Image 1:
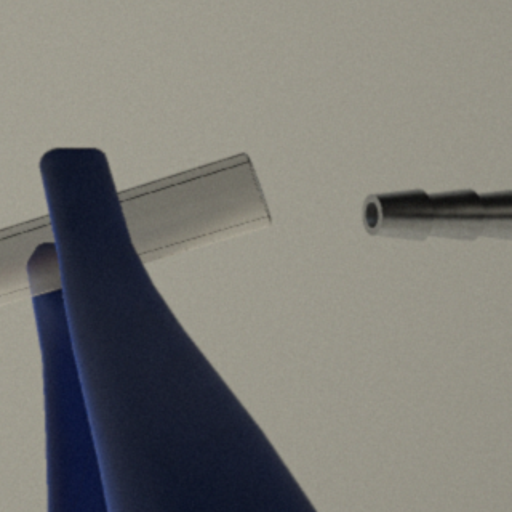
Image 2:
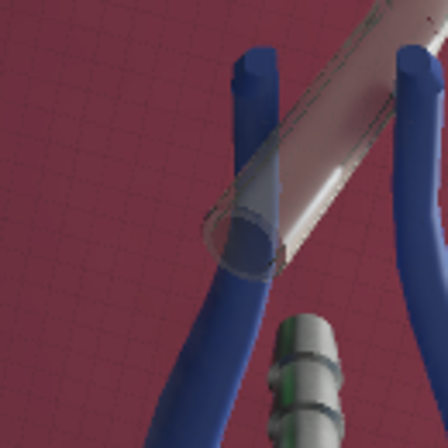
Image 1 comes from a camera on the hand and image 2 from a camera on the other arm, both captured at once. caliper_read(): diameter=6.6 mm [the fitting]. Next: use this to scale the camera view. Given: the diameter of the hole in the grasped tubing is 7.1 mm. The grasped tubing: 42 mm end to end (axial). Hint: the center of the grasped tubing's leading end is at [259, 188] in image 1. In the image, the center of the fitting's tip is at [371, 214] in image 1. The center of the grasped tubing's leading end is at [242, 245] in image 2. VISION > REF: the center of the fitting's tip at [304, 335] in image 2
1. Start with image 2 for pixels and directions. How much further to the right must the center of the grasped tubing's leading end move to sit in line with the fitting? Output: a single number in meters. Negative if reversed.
0.0060
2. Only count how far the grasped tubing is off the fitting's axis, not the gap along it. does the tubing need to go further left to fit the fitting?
no
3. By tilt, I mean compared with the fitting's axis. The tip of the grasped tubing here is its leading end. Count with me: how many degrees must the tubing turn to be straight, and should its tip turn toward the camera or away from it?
2.3 degrees, toward the camera.
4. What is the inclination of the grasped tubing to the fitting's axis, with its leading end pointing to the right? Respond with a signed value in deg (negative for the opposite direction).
-24.8
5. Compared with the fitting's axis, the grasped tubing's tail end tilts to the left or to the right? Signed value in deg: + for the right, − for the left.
24.8
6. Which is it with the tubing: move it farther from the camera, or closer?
Move it closer to the camera, 2.3 mm.
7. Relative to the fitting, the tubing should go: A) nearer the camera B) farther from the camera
A
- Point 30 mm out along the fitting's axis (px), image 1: [133, 214]
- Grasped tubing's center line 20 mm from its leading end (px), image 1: [98, 237]
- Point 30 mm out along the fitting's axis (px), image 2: [302, 148]
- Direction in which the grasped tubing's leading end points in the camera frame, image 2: [-0.42, 0.59, -0.69]
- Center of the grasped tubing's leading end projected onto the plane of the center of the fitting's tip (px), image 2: [238, 353]
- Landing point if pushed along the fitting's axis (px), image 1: [393, 188]
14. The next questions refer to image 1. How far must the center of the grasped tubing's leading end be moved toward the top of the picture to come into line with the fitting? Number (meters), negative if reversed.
-0.0032
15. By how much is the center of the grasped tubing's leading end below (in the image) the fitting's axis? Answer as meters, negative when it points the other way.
-0.0032
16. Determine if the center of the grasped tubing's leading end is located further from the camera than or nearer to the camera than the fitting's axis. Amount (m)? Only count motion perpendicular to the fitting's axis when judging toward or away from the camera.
0.0055 m nearer
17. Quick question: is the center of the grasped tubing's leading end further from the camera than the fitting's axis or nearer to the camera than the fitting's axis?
Nearer
